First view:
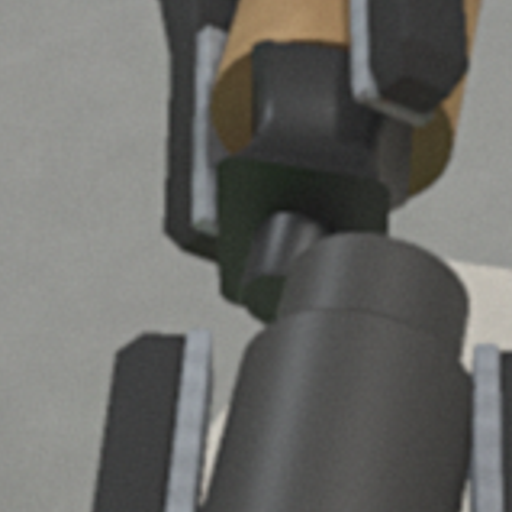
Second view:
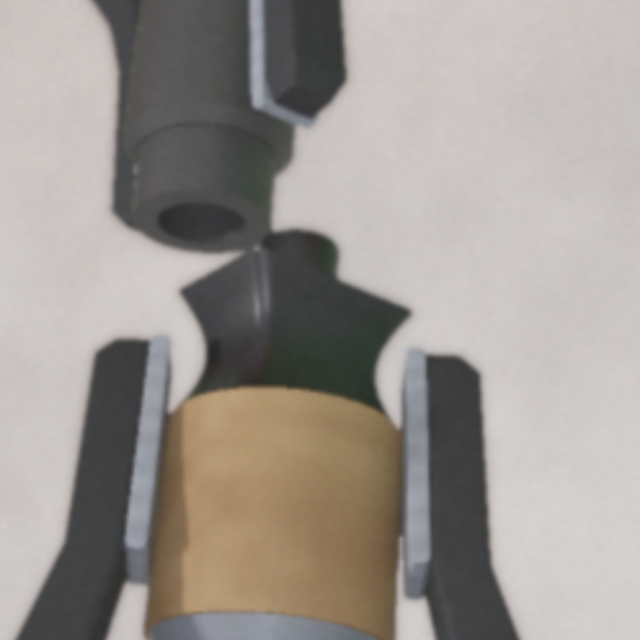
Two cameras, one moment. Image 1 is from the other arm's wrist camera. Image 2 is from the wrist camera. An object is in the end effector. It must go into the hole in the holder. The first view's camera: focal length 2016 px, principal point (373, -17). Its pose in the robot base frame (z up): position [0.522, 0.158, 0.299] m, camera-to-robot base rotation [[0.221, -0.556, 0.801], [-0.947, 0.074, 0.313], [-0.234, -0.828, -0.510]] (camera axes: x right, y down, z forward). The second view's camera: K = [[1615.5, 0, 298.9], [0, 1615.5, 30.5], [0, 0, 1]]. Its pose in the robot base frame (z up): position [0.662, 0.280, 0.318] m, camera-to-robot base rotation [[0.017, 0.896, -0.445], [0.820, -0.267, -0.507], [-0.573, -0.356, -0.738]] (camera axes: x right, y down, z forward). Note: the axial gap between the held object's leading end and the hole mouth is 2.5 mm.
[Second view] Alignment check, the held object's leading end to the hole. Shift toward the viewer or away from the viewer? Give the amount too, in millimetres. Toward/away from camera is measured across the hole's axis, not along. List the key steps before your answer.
The second view: tip at (300, 245), hole at (202, 223)
The first view: tip at (286, 304), hole at (378, 295)
Let g be the gap along the axis, d the offset away from the second view's camera, and s the offset to the right in the second view
s ≈ 8.3 mm
In the second view it looks 1.1 mm out along the axis: 0.89 g + 0.45 d - 0.02 s = 1.1
In the first view it looks -5.9 mm across the axis (right is positive): 0.87 d - 0.48 s = -5.9
Solving: g = 2.5 mm, d = -2.2 mm
Final answer: Away, 2.2 mm

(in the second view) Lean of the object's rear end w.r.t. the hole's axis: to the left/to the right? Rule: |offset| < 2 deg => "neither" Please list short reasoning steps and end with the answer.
Tip at (300, 245)
20 mm back along its center line: (281, 482)
If it were straight, that would be at (287, 483)
The difference has a component of 5.9 px to the left
At about 13.19 px/mm, that's 5.9 / 13.19 = 0.4 mm
Its rear end leans asin(0.4 / 20) = 1° that way, so its tip points to the right
Final answer: neither

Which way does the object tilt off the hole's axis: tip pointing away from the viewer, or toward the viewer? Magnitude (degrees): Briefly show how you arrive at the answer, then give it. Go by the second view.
Tip at (300, 245)
20 mm back along its center line: (281, 482)
If it were straight, that would be at (287, 483)
The difference has a component of 0.9 px toward the viewer
At about 4.29 px/mm, that's 0.9 / 4.29 = 0.2 mm
Its rear end leans asin(0.2 / 20) = 1° that way, so its tip points away from the viewer
Final answer: Away, 1 deg
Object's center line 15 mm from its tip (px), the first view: (328, 139)
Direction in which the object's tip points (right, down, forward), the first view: [-0.17, 0.69, -0.71]
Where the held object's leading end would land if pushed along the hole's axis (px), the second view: (301, 219)
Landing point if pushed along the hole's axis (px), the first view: (279, 333)
